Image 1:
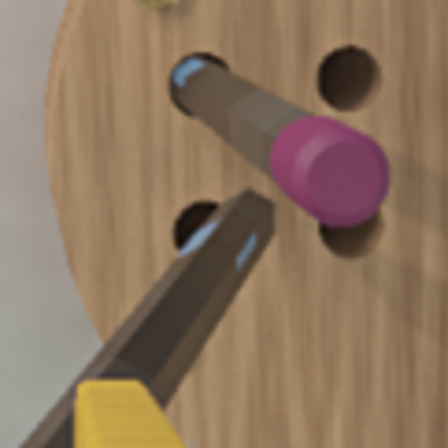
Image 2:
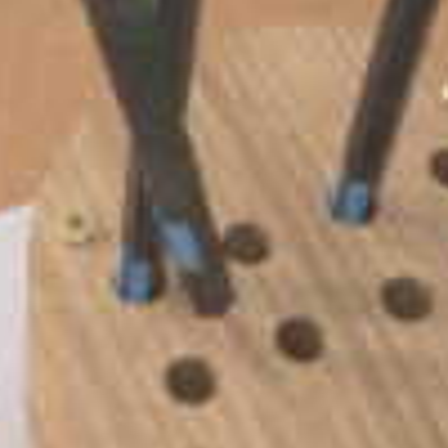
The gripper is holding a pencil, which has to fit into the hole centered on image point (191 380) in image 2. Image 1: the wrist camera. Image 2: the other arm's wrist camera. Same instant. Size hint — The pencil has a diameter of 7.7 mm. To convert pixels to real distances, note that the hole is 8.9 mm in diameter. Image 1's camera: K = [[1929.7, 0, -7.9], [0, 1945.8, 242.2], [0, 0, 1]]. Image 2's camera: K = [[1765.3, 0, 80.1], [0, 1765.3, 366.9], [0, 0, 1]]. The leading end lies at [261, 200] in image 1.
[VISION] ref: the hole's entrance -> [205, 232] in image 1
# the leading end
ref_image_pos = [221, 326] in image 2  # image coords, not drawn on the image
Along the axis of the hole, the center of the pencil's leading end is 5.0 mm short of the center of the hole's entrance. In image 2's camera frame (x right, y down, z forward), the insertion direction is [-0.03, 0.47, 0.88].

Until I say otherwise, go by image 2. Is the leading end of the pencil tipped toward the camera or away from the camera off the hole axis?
Away
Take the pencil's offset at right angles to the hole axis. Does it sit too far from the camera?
Yes.
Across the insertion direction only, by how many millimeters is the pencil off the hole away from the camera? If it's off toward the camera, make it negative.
+8.0 mm
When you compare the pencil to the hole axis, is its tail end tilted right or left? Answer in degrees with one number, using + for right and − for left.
-11
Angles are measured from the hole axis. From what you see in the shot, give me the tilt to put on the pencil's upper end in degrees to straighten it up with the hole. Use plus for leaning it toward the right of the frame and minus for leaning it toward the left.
11°
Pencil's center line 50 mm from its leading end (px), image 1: [203, 281]
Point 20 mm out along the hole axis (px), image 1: [221, 255]
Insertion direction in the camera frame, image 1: [0.00, -0.15, 0.99]
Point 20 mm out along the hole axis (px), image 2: [202, 318]
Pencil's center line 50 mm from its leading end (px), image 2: [177, 194]
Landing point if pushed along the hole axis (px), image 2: [218, 341]
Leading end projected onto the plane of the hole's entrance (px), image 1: [257, 195]
